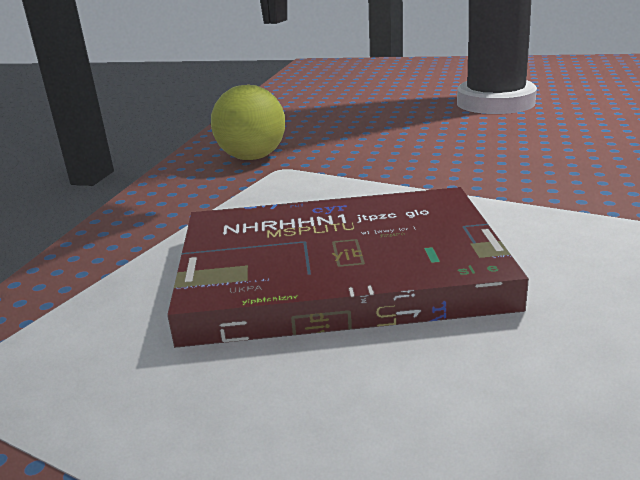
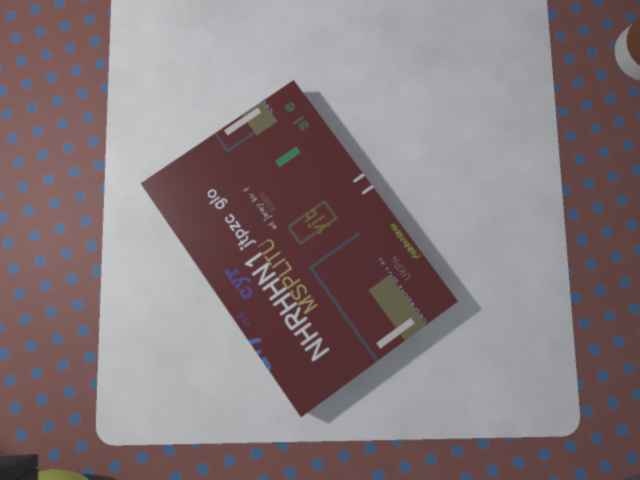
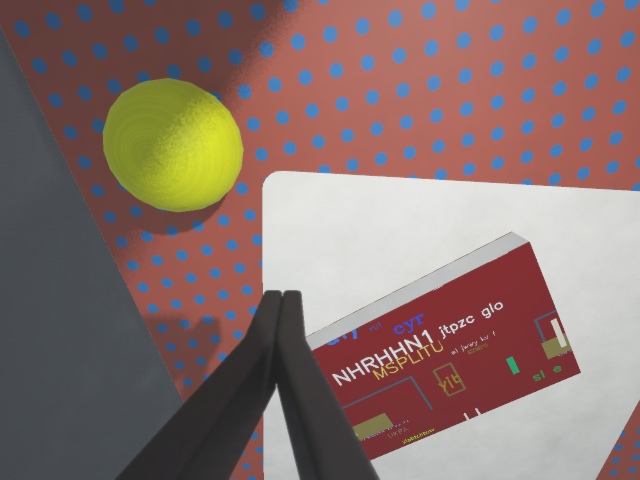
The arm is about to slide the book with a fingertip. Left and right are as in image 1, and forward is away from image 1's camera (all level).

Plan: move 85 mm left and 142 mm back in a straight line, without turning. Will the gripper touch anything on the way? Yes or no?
No
